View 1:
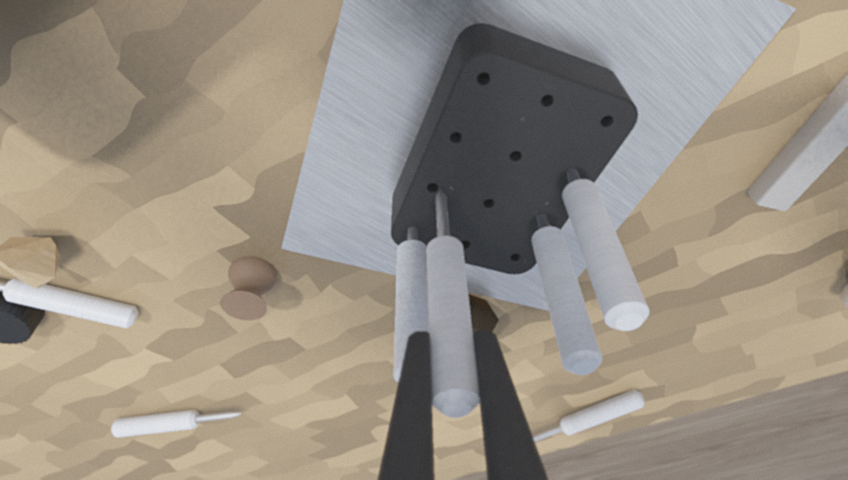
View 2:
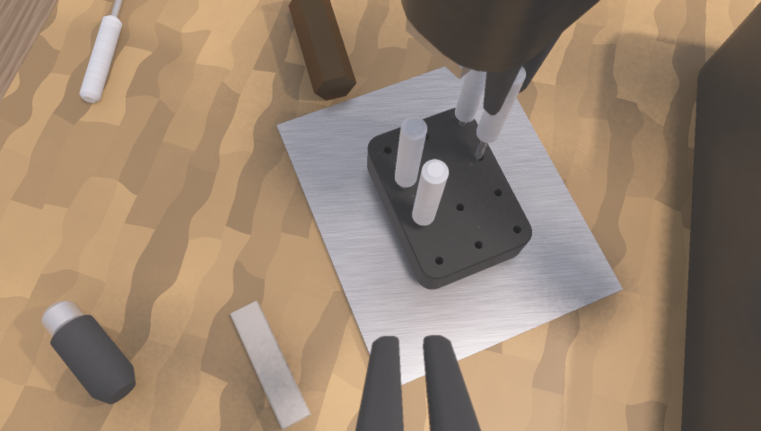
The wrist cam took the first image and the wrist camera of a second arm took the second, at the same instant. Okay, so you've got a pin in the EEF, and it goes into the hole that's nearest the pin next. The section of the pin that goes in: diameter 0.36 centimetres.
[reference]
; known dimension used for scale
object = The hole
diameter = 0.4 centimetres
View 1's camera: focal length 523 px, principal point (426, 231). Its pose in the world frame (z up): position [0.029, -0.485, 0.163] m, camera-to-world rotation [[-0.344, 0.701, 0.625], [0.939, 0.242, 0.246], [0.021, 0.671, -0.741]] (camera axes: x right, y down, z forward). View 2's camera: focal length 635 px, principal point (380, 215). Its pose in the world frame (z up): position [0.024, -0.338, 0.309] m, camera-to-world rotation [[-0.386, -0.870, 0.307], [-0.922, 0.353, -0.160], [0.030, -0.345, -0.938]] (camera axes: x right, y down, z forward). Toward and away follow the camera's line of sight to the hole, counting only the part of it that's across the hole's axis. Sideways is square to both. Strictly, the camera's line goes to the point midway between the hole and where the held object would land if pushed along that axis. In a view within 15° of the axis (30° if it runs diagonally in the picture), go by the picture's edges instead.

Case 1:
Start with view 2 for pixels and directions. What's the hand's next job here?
Shift the pin 0.9 mm right and 2.3 mm farther from the camera. Then slide it straight in.
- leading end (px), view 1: (440, 187)
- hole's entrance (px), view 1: (432, 187)
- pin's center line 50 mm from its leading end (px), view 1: (448, 304)
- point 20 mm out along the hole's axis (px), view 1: (434, 227)
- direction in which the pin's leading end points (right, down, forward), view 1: [-0.03, -0.67, 0.74]
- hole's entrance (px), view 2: (479, 157)
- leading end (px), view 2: (476, 160)
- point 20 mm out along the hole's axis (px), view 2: (487, 138)
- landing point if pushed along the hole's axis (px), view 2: (476, 160)
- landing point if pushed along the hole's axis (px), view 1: (440, 187)
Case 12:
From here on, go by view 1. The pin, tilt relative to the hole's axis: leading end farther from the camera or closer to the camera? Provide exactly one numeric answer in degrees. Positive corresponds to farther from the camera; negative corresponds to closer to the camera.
0
